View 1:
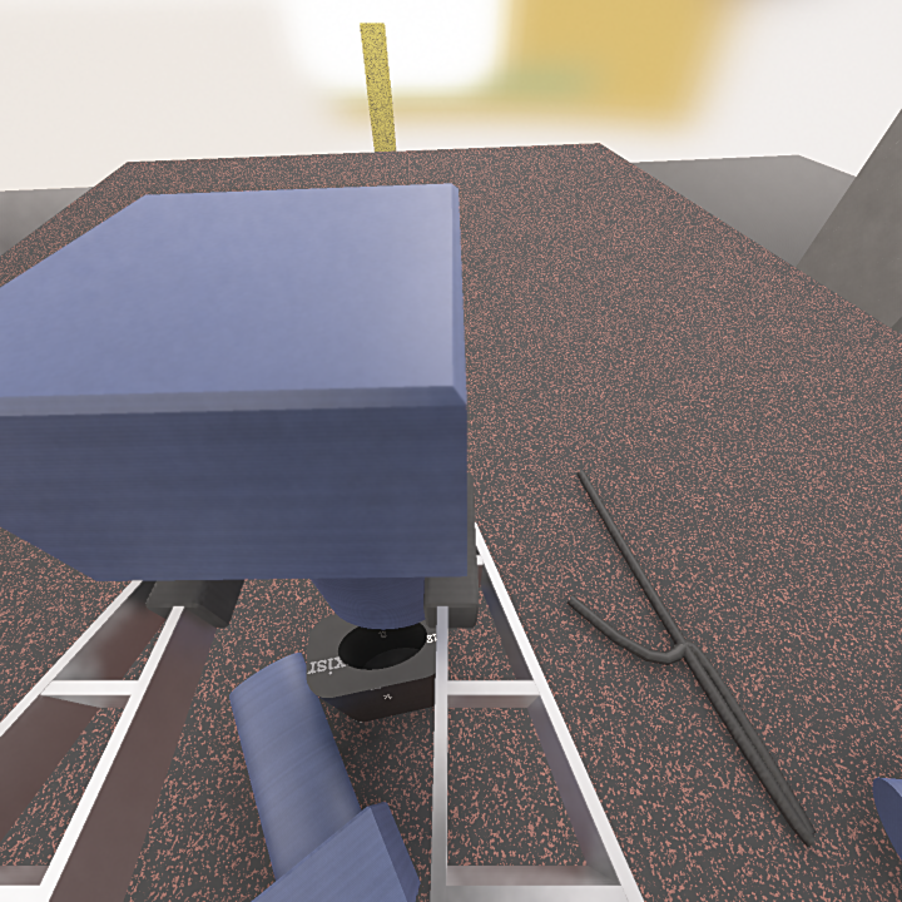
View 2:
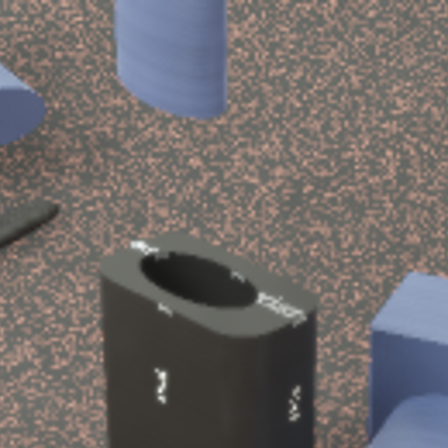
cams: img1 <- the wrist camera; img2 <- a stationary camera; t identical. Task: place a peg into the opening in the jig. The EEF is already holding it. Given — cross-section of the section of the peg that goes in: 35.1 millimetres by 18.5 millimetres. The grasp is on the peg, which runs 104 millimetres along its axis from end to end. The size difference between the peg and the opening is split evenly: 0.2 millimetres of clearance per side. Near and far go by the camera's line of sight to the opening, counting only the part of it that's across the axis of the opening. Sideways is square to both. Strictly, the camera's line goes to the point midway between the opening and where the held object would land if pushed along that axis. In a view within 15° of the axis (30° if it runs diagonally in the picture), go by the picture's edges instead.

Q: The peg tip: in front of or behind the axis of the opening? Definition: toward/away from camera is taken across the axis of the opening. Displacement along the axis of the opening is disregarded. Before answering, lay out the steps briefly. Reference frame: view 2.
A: View 2: tip at (171, 87), opening at (198, 279)
View 1: tip at (386, 598), opening at (383, 642)
Let g be the gap along the axis, d the offset away from view 2's camera, and s the offset to the right in view 2
s ≈ -4.9 mm
In view 2 it looks 41.9 mm out along the axis: 0.89 g + 0.46 d = 41.9
In view 1 it looks 10.5 mm out along the axis: 0.29 g - 0.86 d - 0.41 s = 10.5
Solving: g = 44.4 mm, d = 5.1 mm
Answer: Behind
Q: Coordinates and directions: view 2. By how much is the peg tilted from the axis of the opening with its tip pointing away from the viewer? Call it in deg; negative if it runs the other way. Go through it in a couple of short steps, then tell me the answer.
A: Tip at (171, 87)
10 mm back along its center line: (170, 43)
If it were straight, that would be at (170, 43)
The difference has a component of 0.6 px toward the viewer
At about 1.77 px/mm, that's 0.6 / 1.77 = 0.3 mm
Its back end leans asin(0.3 / 10) = 2° that way, so its tip points away from the viewer
Answer: 2
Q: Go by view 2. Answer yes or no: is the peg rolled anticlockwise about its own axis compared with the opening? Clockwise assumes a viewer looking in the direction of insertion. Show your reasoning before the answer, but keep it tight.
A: Across its tip, its midline runs from (136, 96) to (206, 77)
Matched to the opening, that would run from (141, 99) to (201, 75)
So it's rolled about 11° clockwise
Answer: No
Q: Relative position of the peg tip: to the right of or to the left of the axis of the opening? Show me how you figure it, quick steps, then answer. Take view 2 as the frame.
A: Tip at (171, 87), opening at (198, 279)
Gap along the axis ≈ 44.5 mm
Pushed straight in, it lands at (177, 270)
Its miss has a component of 21.0 px to the left
Scale that way ≈ 4.25 px/mm
Offset = 21.0 / 4.25 = 4.9 mm
Answer: Left
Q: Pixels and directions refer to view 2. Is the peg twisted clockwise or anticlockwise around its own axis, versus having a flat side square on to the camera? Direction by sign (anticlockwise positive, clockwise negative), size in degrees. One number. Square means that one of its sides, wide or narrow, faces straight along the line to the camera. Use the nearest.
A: 32
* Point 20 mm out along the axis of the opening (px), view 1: (375, 626)
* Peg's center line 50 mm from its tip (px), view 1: (351, 512)
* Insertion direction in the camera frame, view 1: [0.00, 0.65, 0.76]
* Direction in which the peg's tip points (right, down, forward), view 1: [0.03, 0.65, 0.76]
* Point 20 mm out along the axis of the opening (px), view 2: (196, 199)
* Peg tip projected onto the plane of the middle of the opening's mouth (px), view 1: (400, 638)
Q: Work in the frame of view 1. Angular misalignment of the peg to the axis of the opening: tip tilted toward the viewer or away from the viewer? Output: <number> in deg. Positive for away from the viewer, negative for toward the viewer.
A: -1
